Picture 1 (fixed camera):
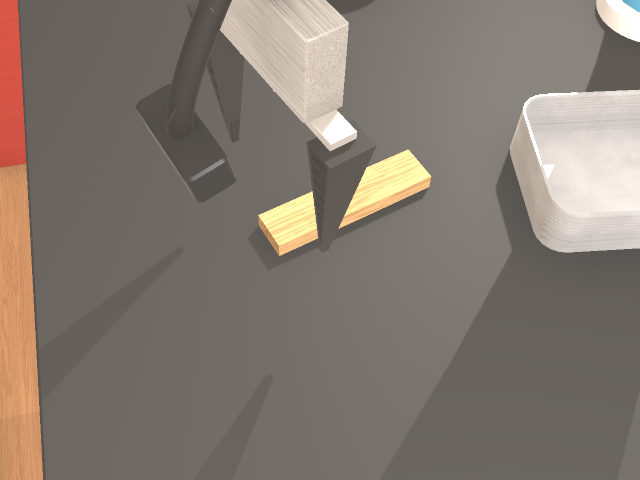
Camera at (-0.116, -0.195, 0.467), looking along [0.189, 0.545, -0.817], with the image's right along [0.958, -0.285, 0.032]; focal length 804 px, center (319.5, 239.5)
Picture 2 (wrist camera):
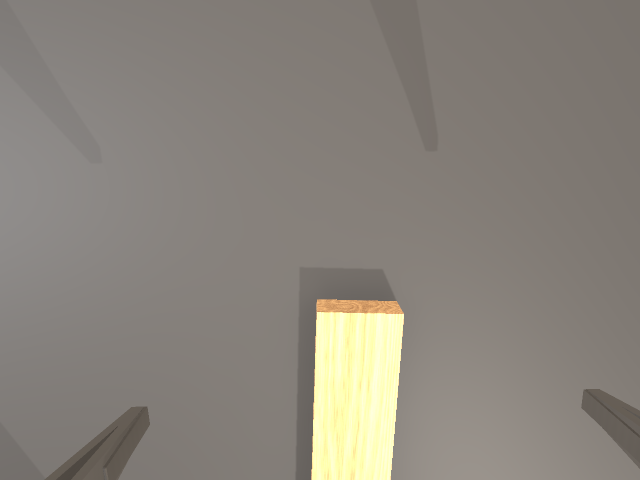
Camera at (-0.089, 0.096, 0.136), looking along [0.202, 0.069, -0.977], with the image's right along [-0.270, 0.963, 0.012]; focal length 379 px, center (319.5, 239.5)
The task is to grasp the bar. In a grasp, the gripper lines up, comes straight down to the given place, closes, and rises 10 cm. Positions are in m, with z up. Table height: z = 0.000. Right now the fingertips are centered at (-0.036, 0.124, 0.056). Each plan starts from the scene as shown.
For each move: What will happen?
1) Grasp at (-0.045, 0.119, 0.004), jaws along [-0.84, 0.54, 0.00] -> It slips out as the fingers close.
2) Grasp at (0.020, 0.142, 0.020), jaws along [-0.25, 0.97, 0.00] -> The fingers miss it, and close on air.
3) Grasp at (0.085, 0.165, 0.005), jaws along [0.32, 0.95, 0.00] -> A finger catches its edge, and pushes it aside.
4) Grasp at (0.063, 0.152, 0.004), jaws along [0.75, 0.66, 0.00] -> It slips out as the fingers close.
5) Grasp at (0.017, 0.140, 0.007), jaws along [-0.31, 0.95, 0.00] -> It's held firmly, and lifts cleanly.
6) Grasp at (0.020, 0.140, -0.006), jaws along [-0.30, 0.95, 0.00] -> A finger hits the table on the way in.
